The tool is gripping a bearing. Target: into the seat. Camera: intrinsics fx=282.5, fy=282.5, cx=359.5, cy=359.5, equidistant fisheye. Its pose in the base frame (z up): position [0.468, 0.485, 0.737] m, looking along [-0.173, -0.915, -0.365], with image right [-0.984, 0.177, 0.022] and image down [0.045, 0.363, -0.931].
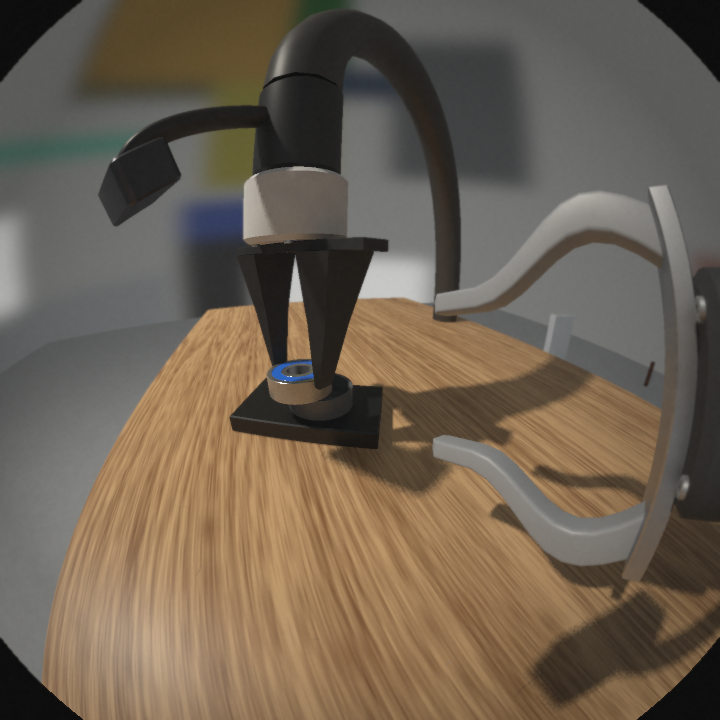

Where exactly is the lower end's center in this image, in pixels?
[300, 389]

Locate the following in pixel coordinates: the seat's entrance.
[320, 384]

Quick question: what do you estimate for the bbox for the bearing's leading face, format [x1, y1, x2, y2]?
[269, 376, 332, 404]

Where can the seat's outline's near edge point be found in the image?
[321, 399]

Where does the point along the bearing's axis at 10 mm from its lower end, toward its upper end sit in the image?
[299, 375]

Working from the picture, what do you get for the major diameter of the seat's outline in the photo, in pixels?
59 px

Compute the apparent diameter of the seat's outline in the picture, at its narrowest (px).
26 px

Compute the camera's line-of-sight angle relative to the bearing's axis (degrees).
65°

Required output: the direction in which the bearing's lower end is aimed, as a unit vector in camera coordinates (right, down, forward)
[0.02, 0.94, 0.35]

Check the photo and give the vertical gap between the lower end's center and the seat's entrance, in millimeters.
4 mm

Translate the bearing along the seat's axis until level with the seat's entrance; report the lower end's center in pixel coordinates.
[301, 394]

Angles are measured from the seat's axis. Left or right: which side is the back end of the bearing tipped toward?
Left

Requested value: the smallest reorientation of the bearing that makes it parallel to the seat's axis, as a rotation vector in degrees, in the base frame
[-1, -2, 0]

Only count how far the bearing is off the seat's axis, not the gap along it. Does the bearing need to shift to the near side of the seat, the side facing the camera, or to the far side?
far

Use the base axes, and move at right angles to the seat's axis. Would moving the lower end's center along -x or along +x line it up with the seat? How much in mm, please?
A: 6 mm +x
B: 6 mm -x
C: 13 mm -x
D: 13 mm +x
C

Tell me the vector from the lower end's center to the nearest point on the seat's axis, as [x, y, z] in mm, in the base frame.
[-13.4, -13.0, 0.0]
